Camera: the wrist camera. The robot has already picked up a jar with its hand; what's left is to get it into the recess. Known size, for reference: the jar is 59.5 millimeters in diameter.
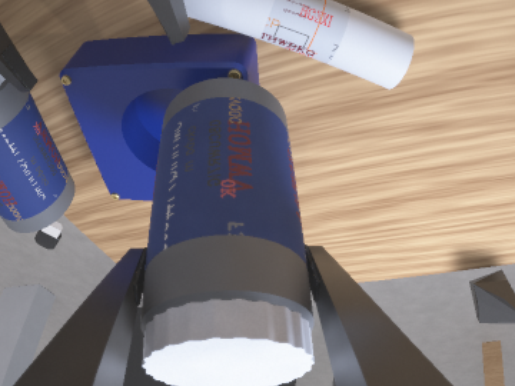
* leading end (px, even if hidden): (224, 125)
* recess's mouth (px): (179, 138)
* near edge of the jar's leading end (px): (242, 81)
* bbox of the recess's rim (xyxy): [121, 88, 241, 180]
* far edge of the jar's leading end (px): (210, 164)
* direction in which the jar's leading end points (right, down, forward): [-0.05, -0.82, 0.57]
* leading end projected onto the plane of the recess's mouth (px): (227, 117)
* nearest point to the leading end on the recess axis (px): (176, 147)
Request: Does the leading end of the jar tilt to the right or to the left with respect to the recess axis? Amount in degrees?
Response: left, 11°
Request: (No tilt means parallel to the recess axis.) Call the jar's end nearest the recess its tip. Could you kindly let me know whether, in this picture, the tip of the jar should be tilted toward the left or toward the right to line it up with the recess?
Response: The tip should be tilted toward the right.
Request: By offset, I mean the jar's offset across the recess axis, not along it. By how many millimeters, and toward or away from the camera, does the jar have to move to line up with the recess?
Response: 25.0 mm away from the camera.
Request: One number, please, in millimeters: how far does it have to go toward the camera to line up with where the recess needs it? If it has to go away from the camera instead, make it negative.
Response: -25.0 mm
